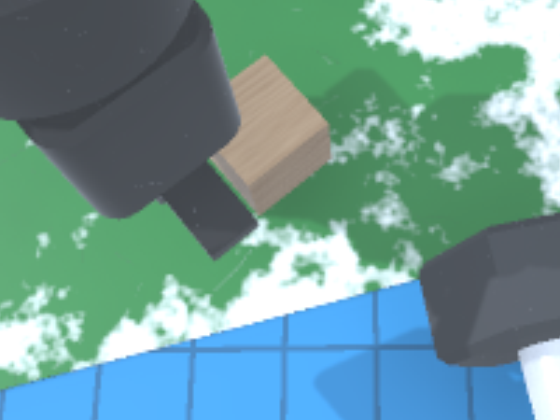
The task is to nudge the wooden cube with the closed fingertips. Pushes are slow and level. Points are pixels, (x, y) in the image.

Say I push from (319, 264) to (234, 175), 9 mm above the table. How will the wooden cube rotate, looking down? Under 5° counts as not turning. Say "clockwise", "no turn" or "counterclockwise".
clockwise
